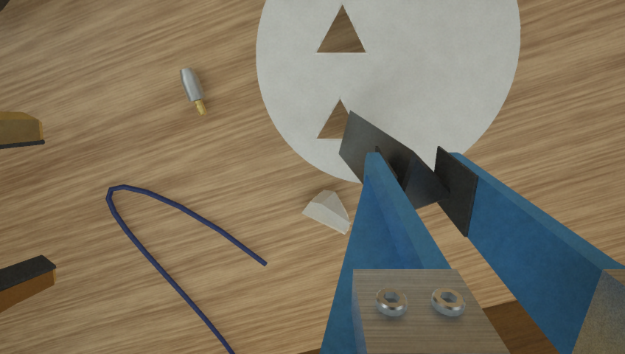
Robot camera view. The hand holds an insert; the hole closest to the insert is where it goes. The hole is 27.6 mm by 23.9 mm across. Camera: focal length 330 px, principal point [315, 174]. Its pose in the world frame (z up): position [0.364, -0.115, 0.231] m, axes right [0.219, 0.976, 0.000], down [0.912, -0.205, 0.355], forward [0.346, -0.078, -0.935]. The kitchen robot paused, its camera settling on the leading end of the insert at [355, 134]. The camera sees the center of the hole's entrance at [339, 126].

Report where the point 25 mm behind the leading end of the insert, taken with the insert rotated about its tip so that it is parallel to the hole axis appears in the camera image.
[361, 146]
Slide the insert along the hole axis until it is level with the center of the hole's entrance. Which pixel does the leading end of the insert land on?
[353, 129]
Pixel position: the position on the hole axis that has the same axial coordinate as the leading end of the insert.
[341, 131]
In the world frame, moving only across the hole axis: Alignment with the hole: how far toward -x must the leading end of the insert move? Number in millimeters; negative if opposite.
+4
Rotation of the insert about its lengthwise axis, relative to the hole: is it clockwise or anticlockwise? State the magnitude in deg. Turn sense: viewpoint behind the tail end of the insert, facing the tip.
17° anticlockwise
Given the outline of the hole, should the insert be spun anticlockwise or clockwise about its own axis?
Clockwise
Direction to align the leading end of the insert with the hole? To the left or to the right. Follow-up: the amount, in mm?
8 mm left
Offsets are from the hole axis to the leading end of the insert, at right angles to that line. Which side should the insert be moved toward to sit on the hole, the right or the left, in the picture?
left
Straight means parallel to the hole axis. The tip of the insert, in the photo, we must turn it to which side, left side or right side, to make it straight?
right
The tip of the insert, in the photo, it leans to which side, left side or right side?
left
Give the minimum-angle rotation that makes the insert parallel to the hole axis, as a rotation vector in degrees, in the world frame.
[10, -2, 0]
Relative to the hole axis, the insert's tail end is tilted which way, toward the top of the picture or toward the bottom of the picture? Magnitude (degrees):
0°
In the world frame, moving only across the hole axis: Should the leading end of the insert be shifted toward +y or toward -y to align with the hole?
-y
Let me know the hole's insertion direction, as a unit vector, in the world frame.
[0.00, 0.00, -1.00]
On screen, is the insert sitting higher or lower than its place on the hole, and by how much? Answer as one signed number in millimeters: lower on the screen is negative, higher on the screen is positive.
-2 mm
